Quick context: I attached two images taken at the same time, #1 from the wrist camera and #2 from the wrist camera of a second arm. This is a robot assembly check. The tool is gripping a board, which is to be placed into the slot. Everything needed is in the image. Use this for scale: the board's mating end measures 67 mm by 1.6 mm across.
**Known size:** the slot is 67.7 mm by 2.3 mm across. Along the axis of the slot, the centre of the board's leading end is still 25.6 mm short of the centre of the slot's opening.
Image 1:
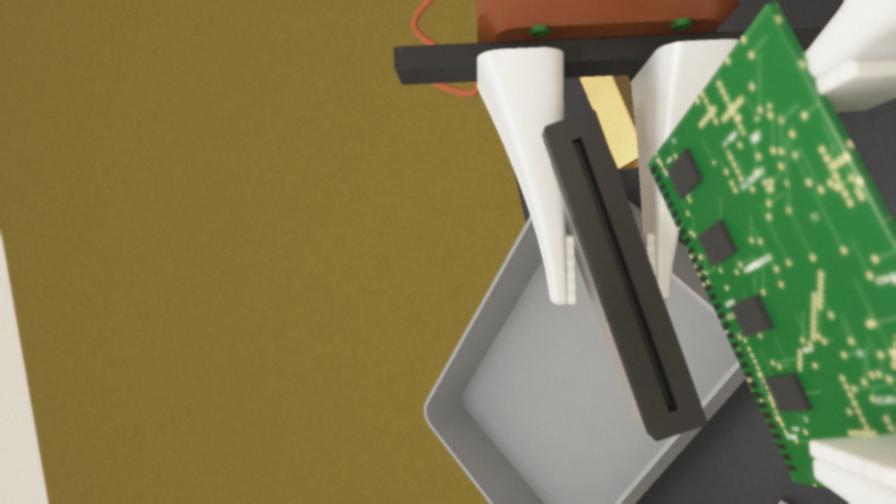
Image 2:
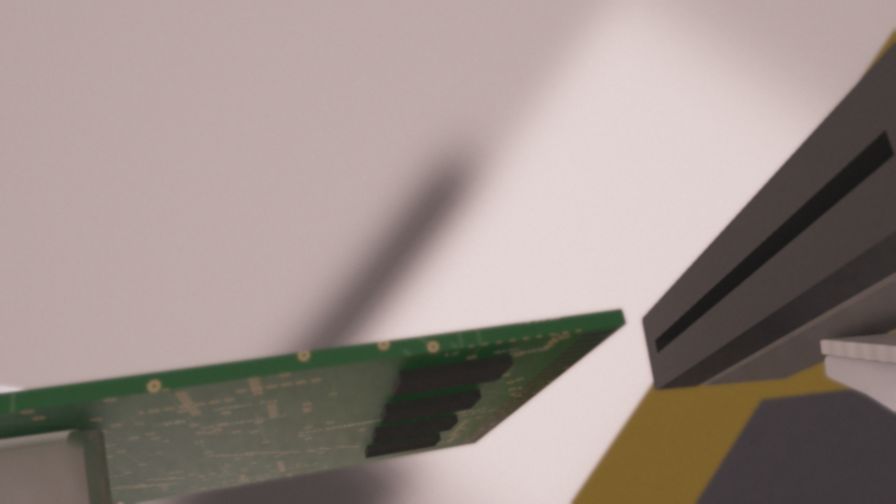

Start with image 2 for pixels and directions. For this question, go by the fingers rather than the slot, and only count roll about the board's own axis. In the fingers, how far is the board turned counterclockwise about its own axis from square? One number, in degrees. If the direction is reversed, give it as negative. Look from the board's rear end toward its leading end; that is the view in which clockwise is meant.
16
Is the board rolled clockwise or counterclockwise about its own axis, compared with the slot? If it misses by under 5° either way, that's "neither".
neither
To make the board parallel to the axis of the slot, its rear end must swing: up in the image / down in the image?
up
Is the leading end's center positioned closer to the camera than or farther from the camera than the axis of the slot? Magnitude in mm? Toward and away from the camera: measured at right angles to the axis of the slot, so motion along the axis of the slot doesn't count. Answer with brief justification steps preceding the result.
Leading end at (526, 397), slot at (731, 281)
Gap along the axis ≈ 25.6 mm
Pushed straight in, it lands at (714, 380)
Its miss has a component of 29.9 px farther from the camera
Scale that way ≈ 3.13 px/mm
Offset = 29.9 / 3.13 = 9.6 mm
=> farther, 9.6 mm
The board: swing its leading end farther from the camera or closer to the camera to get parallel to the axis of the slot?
closer
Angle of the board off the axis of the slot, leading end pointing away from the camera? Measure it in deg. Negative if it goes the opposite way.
11
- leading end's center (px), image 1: (720, 313)
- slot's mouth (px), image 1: (624, 273)
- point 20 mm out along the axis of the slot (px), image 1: (644, 272)
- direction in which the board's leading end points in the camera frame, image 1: [0.01, 0.23, 0.97]
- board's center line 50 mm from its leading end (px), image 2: (128, 462)
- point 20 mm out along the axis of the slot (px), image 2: (571, 294)
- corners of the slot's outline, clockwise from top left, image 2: (655, 339), (881, 133), (890, 158), (658, 353)
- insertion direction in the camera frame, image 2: [1.00, -0.08, 0.03]
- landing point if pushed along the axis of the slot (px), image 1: (683, 308)
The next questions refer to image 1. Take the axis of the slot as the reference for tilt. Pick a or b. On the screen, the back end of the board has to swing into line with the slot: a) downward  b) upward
a
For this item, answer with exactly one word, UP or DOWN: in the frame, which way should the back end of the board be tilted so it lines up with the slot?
DOWN
